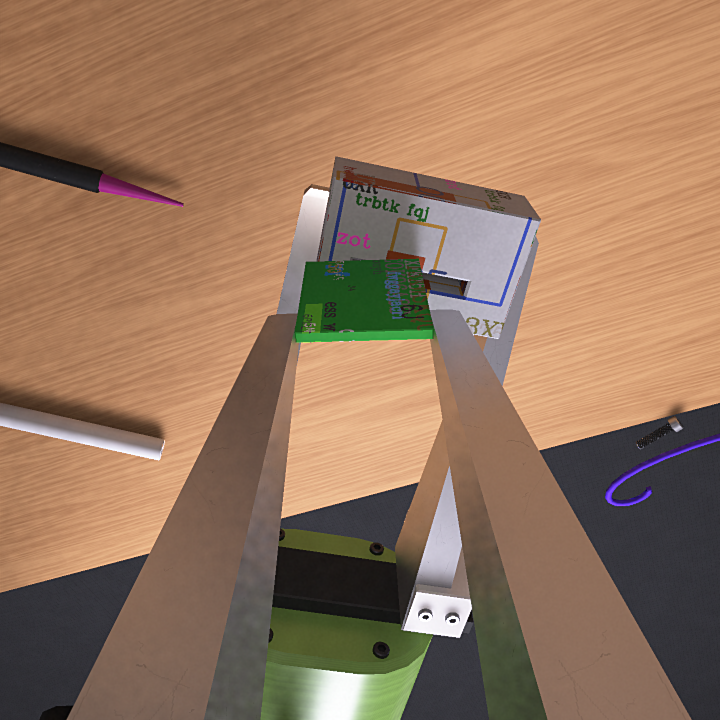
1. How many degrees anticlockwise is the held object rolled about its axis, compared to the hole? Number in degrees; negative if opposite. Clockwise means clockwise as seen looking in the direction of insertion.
13.3

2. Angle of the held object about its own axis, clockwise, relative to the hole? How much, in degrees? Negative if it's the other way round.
-13.3

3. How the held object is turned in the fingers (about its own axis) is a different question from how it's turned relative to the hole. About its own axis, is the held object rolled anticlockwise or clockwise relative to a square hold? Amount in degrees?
0.0°

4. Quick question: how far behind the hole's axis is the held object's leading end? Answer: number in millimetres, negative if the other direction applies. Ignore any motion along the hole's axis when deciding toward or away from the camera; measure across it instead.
-5

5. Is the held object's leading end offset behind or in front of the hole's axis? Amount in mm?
In front, 5 mm

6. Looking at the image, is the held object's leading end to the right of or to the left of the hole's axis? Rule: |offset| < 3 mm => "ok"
Left

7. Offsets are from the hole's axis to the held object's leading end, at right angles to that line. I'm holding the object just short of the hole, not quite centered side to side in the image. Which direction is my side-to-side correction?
Rightward.
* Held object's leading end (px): [362, 264]
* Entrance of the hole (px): [409, 278]
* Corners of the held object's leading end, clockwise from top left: [305, 261], [418, 258], [418, 267], [306, 270]
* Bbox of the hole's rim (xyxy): [349, 259, 468, 297]
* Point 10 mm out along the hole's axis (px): [412, 298]
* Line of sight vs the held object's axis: 22.6°
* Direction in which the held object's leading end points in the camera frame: [-0.01, -0.51, 0.86]
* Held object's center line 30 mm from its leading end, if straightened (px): [364, 330]
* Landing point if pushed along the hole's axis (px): [362, 264]
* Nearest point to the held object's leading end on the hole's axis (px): [409, 279]
